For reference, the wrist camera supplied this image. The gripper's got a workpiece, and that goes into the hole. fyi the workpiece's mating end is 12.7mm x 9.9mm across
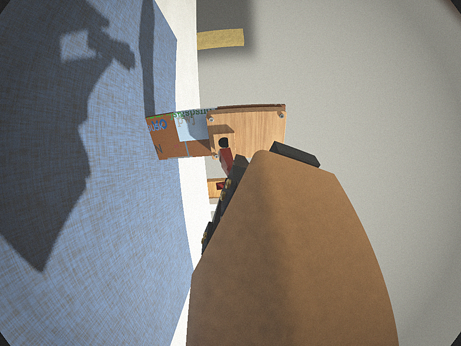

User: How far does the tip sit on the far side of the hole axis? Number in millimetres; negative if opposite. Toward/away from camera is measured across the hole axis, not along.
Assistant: +1.7

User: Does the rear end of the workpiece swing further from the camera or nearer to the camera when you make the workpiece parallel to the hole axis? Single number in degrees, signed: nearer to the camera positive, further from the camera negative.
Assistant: -13

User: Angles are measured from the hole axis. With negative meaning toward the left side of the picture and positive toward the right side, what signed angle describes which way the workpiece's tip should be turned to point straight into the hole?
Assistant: +9°

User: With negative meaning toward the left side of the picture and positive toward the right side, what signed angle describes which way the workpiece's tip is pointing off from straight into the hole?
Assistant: -9°
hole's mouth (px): [224, 142]
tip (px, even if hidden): [224, 153]
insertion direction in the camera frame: [-0.01, -0.64, 0.77]
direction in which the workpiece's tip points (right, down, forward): [-0.18, -0.45, 0.87]
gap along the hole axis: 17.7 mm
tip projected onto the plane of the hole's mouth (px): [224, 144]
